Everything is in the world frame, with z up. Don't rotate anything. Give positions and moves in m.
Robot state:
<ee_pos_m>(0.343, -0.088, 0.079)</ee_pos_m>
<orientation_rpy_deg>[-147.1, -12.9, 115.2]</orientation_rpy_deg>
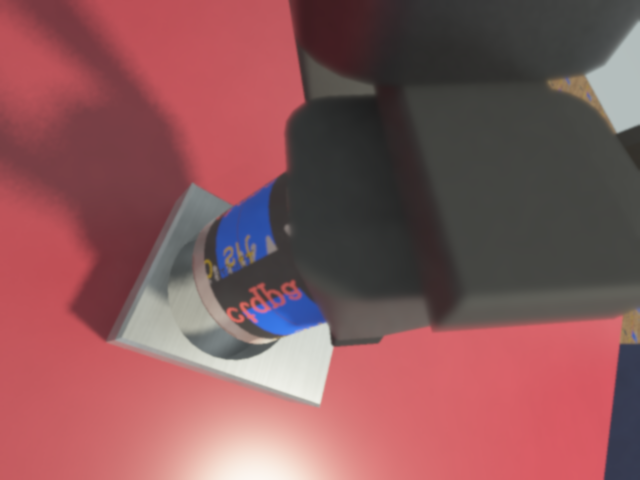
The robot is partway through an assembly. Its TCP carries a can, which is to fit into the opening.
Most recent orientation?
[-147.1, -12.9, 115.2]
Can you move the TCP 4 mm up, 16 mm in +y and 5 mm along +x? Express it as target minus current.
(0.005, 0.016, 0.004)
